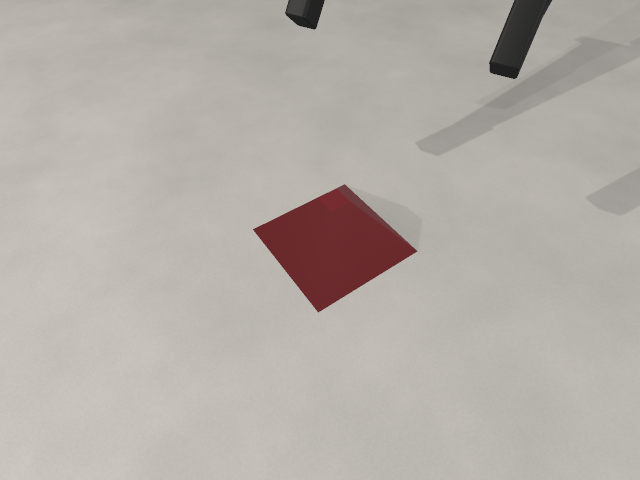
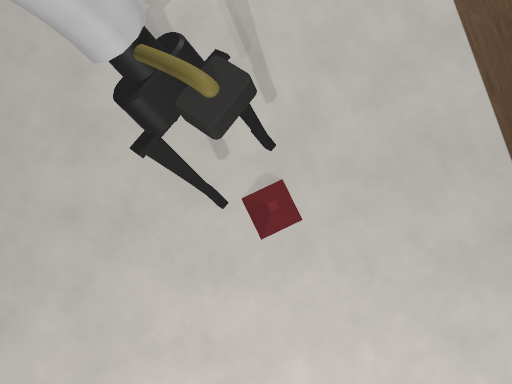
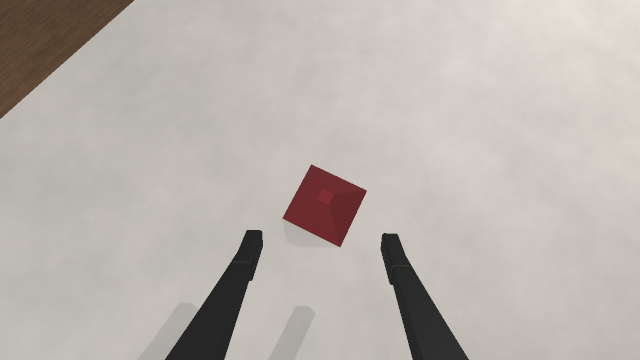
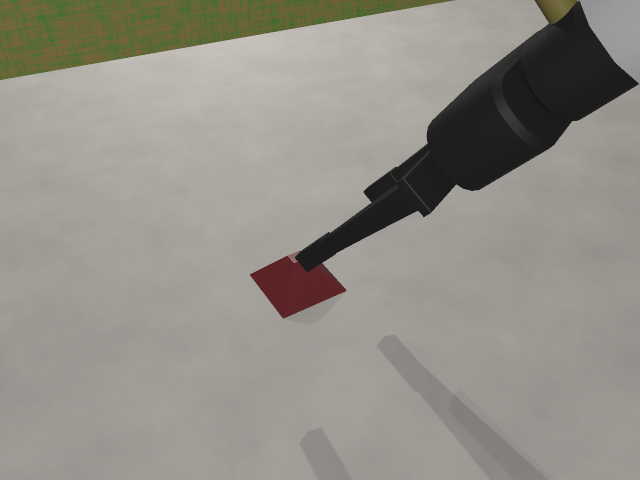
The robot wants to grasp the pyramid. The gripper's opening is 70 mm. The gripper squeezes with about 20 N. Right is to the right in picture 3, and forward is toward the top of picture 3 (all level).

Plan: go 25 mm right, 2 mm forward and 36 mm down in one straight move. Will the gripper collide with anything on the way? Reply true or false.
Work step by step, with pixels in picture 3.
Path of the gripper's tip: [321, 240] to [357, 244]
Height above the table: 72 mm to 37 mm
Nothing is in the way.
Answer: false
